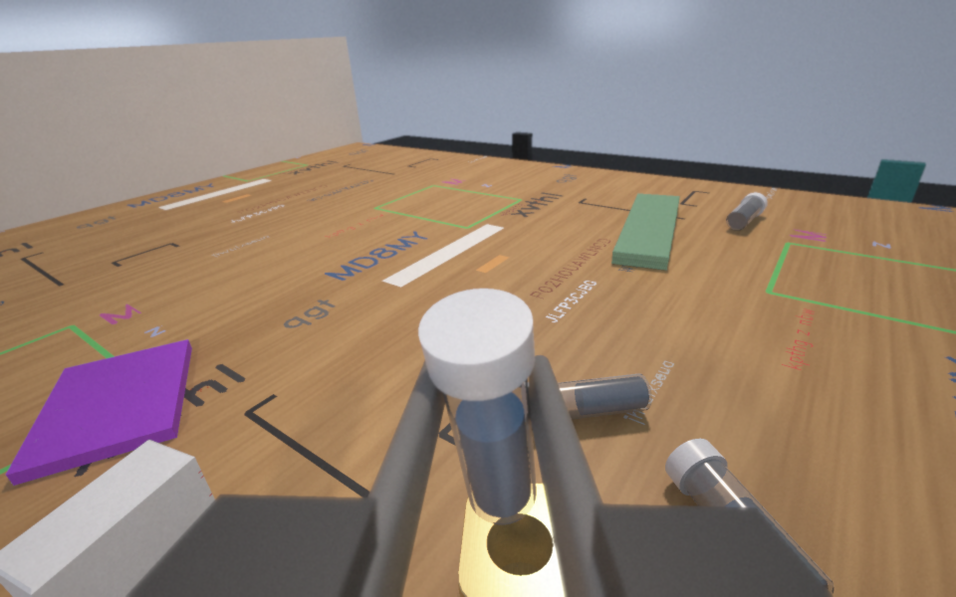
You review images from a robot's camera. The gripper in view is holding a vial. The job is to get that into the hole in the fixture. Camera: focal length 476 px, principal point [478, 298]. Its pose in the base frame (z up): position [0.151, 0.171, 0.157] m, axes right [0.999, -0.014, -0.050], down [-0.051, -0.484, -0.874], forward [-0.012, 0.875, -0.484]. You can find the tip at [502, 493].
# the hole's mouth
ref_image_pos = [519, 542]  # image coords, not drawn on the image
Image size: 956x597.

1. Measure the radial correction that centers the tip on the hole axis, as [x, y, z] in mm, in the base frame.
[4.5, 5.6, 0.0]

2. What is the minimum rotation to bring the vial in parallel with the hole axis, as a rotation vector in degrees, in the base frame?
[-8, 4, 0]

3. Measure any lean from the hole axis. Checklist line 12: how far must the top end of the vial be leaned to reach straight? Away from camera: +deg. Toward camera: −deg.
9°

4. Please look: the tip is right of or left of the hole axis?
Left

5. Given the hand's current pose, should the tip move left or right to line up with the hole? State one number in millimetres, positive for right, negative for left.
4

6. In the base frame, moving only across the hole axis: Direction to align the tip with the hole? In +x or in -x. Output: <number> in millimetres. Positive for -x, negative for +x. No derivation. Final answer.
-4

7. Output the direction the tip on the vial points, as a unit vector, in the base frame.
[0.07, 0.15, -0.99]

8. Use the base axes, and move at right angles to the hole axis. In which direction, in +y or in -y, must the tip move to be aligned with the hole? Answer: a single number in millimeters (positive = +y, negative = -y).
6

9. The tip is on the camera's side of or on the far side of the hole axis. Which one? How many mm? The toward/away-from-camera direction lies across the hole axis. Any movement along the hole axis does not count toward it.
6 mm to the camera's side

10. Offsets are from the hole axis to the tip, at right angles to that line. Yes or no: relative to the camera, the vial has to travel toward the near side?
No

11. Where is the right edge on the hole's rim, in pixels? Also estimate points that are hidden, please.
[553, 542]

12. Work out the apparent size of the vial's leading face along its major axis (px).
61

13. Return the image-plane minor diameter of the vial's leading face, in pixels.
57

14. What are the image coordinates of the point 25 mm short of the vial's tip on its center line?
[492, 430]

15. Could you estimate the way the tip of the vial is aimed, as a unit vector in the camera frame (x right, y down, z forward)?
[0.12, 0.79, 0.60]

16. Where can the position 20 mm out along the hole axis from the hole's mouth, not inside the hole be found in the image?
[519, 495]

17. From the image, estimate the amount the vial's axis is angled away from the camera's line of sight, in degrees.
30

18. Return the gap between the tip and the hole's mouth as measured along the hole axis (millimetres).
28

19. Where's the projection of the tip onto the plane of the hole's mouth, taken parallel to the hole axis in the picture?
[505, 562]
